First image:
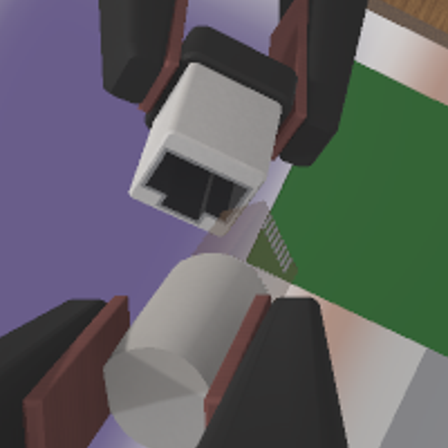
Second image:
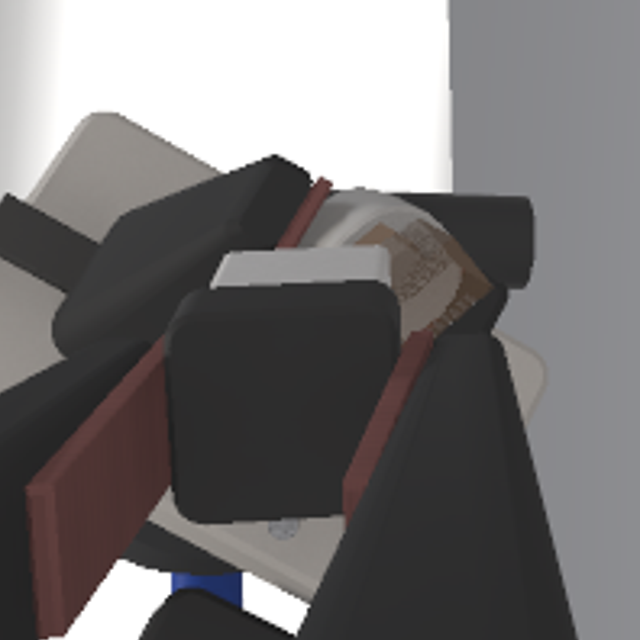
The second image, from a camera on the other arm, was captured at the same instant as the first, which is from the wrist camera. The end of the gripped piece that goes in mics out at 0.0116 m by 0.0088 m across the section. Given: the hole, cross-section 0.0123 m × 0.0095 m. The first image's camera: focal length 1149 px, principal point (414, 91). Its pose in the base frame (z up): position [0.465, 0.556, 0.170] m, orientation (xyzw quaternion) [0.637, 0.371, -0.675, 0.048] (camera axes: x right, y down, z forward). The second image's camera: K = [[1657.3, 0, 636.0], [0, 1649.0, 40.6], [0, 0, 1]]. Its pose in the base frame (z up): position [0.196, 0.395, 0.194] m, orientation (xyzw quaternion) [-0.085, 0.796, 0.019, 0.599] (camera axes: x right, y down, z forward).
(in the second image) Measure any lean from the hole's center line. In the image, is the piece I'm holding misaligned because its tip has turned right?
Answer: Yes

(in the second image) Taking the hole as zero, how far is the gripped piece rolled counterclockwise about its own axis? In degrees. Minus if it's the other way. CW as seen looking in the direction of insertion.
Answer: -35

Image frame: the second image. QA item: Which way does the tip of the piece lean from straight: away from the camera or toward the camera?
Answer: The tip leans 9° toward the camera.

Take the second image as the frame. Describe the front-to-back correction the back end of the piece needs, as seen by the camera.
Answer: Leaning toward the camera

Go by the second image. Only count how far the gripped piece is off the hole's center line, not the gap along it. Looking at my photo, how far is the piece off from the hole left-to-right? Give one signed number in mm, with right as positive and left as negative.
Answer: +10.6 mm

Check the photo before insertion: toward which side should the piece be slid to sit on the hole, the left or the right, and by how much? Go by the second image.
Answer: The left, 10.6 mm

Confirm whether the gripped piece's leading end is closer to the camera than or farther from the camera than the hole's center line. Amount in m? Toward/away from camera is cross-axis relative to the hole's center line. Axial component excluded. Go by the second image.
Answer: Closer, 0.0022 m

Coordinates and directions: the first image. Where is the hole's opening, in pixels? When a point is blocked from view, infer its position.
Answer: (196, 187)

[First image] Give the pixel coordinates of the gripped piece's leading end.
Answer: (261, 240)

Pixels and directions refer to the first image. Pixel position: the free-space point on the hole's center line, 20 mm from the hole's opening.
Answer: (166, 293)

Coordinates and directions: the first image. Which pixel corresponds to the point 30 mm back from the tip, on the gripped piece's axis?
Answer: (177, 373)

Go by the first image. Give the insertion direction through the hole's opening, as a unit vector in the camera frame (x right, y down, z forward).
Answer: [0.04, -0.60, 0.80]

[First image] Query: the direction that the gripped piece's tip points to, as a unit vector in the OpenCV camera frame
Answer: [0.20, -0.39, 0.90]

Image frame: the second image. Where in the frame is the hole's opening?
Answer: (310, 322)

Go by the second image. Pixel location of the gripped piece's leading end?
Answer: (428, 301)

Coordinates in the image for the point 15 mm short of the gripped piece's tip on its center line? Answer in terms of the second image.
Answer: (393, 276)

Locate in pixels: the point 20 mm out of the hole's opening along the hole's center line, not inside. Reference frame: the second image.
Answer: (326, 263)

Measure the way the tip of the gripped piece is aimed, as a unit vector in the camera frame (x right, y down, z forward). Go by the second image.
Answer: [0.36, 0.03, -0.93]

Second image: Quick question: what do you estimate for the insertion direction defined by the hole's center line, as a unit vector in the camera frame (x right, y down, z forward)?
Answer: [0.11, 0.14, -0.98]

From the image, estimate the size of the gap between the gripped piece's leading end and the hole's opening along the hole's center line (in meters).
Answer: 0.0042 m

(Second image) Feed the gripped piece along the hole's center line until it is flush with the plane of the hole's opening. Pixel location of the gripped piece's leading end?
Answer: (427, 315)

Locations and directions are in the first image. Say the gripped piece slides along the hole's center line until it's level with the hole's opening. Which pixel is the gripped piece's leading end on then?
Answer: (265, 219)

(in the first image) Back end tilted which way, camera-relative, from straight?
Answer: Toward the camera.

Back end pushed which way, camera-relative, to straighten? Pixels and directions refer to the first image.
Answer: Away from the camera.

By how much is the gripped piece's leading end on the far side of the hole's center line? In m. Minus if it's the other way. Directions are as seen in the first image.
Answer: 0.0032
